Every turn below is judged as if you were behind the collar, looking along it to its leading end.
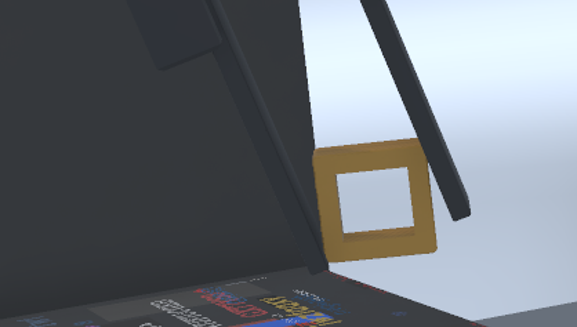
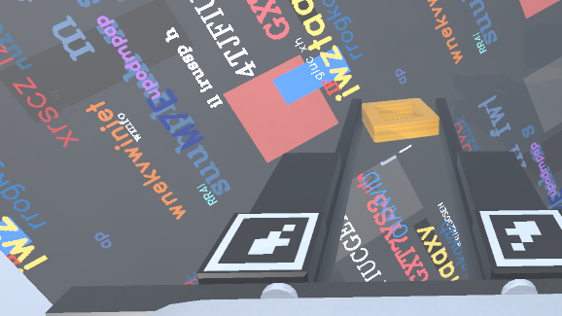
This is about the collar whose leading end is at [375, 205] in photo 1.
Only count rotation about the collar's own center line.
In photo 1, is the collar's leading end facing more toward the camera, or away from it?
toward

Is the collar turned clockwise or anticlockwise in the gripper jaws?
anticlockwise
